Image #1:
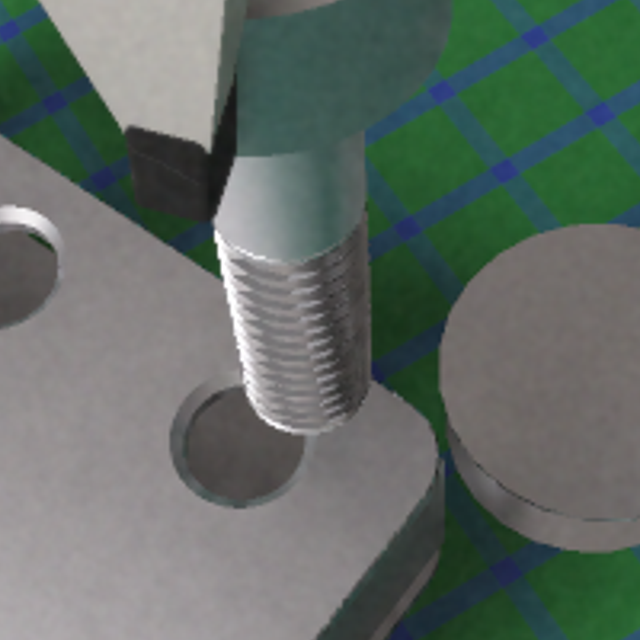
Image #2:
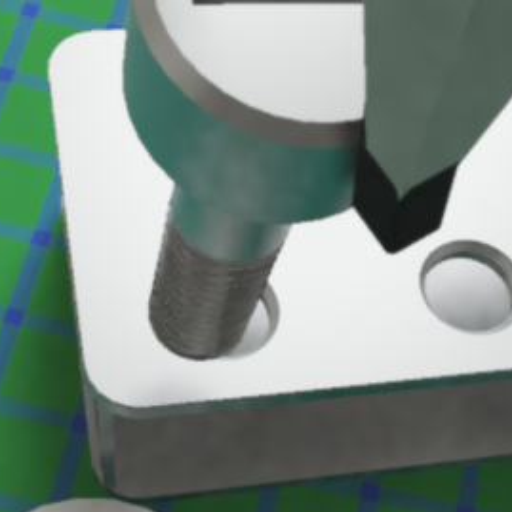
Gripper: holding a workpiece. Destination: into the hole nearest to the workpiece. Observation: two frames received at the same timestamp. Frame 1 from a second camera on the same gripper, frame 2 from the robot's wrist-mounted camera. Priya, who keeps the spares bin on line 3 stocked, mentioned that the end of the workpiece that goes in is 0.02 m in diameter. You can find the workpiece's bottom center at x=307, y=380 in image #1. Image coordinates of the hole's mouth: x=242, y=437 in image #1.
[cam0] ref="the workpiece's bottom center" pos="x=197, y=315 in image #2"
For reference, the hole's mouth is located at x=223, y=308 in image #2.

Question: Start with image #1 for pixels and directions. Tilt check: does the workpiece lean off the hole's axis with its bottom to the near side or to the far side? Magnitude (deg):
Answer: Near side, 7°

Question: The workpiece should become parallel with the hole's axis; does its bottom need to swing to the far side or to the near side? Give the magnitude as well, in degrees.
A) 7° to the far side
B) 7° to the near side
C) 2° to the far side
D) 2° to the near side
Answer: A

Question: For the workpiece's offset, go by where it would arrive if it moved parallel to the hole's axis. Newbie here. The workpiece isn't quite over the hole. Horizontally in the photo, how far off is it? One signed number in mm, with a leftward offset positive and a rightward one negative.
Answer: -12 mm

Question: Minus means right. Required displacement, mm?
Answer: 12 mm

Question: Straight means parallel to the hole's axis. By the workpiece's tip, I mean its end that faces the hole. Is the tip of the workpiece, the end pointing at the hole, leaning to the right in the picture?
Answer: No
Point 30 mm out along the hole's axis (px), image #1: x=214, y=364
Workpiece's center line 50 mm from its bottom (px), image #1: x=284, y=169
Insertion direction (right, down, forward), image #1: [0.14, 0.34, 0.93]
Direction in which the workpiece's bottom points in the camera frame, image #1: [0.10, 0.46, 0.88]
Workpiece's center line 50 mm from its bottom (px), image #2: x=239, y=187
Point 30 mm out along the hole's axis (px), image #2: x=235, y=227
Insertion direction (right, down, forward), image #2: [-0.12, 0.38, 0.92]
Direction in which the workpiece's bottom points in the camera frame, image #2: [-0.19, 0.26, 0.95]
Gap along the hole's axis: 16 mm
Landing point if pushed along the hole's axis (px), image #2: x=192, y=353
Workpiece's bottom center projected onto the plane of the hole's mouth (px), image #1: x=316, y=418
